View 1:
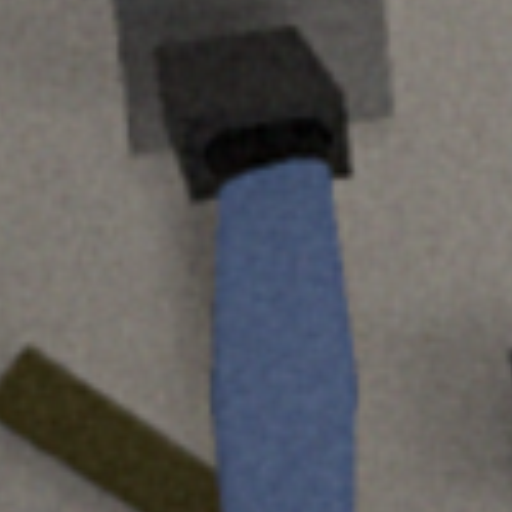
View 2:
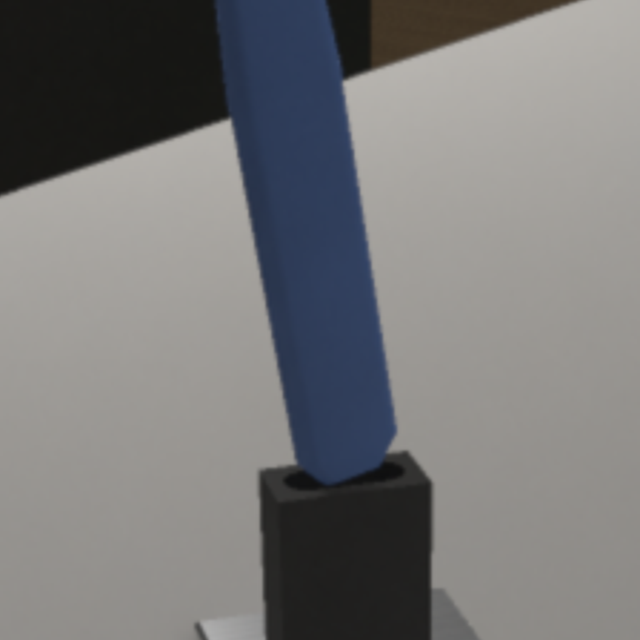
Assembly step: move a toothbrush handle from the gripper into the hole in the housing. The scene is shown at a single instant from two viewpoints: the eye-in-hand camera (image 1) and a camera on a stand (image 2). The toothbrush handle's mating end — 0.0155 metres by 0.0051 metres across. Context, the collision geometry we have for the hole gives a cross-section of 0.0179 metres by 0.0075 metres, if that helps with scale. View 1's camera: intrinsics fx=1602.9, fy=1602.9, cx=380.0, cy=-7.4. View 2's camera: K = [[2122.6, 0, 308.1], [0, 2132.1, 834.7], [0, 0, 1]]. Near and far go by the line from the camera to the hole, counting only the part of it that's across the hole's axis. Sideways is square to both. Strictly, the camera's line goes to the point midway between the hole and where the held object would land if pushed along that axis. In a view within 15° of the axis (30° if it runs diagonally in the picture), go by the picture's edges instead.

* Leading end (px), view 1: (273, 176)
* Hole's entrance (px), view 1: (268, 148)
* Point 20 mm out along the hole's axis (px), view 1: (295, 200)
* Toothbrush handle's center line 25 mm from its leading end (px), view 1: (277, 259)
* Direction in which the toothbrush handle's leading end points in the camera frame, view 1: [-0.08, -0.29, 0.95]
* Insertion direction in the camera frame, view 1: [-0.23, -0.23, 0.94]
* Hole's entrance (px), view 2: (344, 475)
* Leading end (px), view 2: (351, 471)
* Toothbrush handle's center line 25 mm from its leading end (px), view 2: (322, 305)
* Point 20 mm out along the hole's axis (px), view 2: (342, 340)
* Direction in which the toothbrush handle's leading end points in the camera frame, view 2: [0.17, 0.78, 0.60]
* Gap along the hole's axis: 2.0 mm
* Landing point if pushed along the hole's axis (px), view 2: (351, 484)
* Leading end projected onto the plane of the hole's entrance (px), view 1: (271, 171)

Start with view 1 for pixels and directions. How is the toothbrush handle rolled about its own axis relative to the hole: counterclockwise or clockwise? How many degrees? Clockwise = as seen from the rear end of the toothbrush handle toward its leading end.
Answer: 10.5° counterclockwise

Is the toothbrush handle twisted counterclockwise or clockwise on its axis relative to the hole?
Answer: Counterclockwise

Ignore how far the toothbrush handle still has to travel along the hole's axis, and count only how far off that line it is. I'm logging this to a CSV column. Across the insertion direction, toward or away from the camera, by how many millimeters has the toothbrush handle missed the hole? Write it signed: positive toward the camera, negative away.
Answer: -3.2

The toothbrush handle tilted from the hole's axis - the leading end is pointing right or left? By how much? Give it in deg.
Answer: 9.3° right

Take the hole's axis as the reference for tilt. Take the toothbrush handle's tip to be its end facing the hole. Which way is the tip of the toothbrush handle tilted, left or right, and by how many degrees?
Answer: Right, 9.3 degrees
